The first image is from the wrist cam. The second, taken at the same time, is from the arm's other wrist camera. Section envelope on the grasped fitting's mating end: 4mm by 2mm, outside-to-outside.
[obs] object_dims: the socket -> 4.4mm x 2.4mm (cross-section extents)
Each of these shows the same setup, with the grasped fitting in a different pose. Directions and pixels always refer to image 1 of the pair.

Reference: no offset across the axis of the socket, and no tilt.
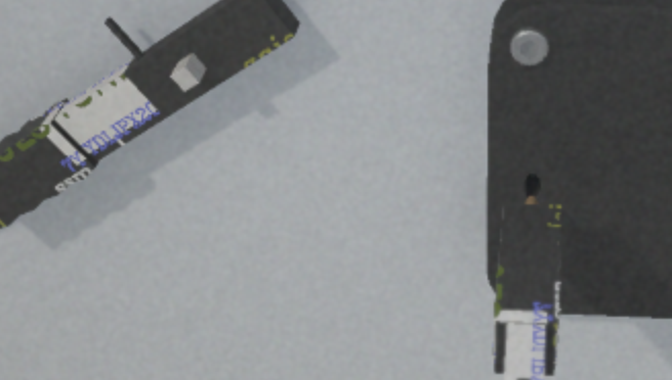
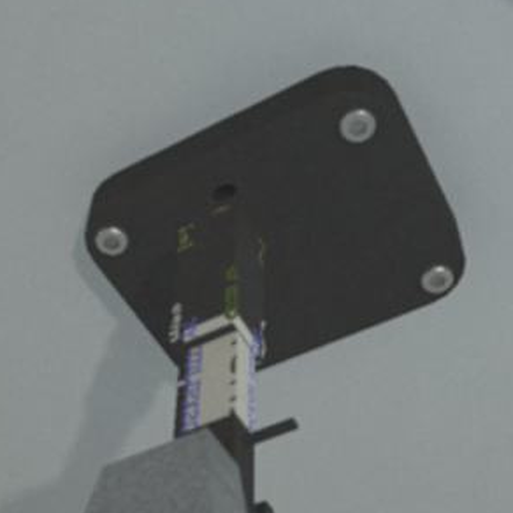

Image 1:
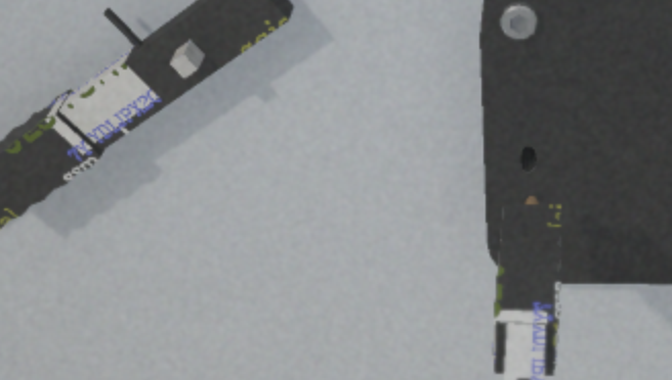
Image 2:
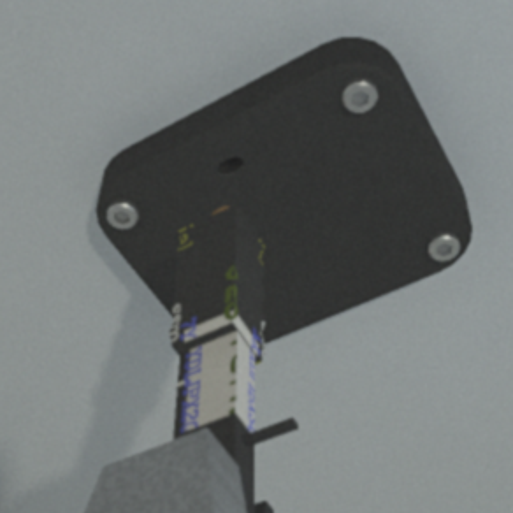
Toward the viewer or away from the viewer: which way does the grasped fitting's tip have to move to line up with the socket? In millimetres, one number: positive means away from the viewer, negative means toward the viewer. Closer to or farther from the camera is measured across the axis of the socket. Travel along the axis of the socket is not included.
-1.2
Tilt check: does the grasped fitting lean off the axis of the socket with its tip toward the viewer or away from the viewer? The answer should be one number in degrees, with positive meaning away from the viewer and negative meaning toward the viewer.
2
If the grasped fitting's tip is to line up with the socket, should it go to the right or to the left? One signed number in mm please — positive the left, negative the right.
0.6
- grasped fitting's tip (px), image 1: [531, 207]
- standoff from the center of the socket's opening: 10.4 mm

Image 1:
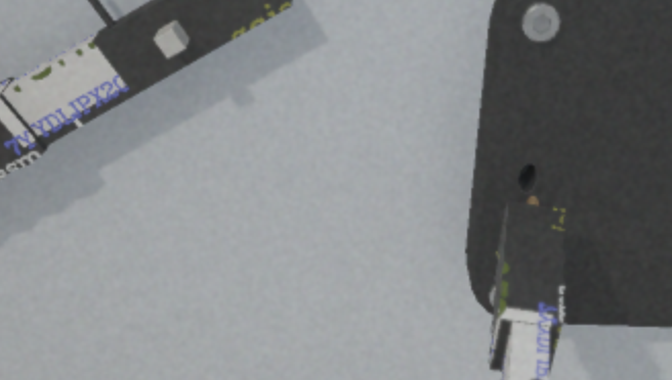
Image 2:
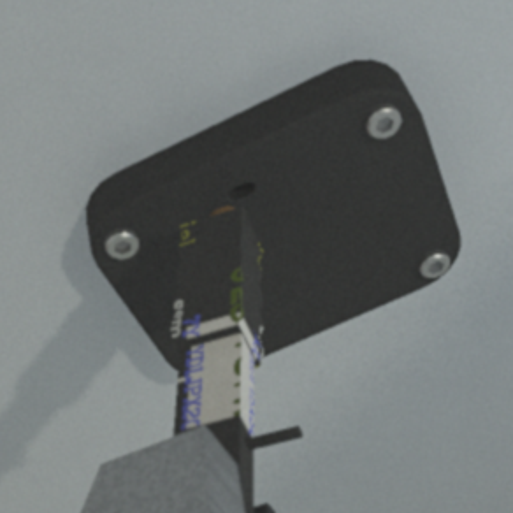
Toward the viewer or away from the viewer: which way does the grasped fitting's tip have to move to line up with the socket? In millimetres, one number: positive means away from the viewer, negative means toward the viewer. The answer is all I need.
-3.6
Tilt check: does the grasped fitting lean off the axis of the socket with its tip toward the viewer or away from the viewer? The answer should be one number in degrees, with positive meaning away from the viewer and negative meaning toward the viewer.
-5
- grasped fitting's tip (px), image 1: [531, 207]
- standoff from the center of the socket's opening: 1.6 mm

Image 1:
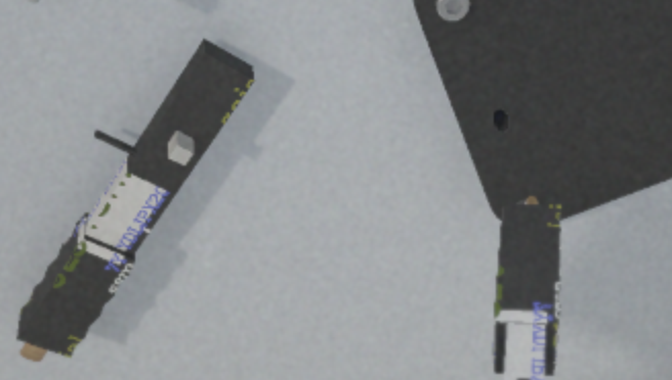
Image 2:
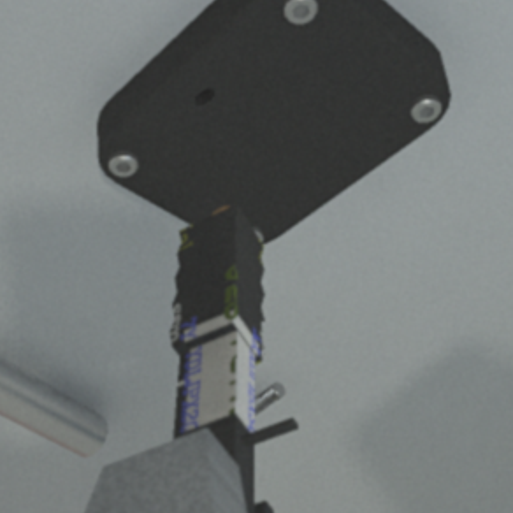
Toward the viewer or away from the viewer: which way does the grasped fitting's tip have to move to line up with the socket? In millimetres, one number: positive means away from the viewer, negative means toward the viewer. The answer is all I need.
2.5
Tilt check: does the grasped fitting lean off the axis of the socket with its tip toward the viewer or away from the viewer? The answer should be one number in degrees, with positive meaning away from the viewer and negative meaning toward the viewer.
8
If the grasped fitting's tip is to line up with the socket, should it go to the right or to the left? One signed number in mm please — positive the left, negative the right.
-0.7
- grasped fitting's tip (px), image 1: [531, 207]
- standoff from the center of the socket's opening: 26.3 mm
